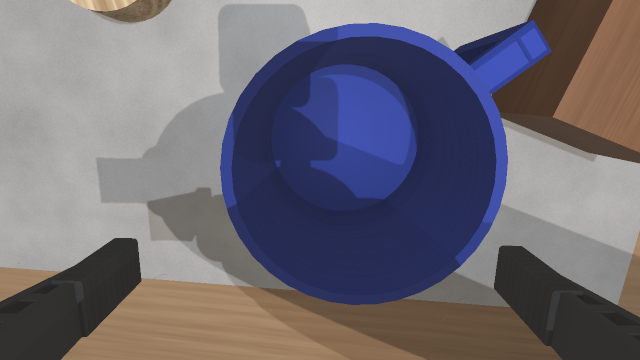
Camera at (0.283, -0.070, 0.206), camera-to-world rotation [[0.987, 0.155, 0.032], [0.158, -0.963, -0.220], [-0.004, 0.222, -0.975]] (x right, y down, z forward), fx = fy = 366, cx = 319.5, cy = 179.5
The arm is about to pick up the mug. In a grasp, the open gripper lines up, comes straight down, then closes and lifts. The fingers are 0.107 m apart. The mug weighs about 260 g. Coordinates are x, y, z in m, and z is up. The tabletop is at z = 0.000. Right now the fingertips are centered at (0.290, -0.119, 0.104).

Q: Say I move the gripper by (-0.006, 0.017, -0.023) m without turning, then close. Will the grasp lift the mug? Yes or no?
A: No

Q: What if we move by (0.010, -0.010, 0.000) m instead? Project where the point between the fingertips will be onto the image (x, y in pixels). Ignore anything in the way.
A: (345, 298)

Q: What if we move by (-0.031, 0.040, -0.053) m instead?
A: (259, 108)
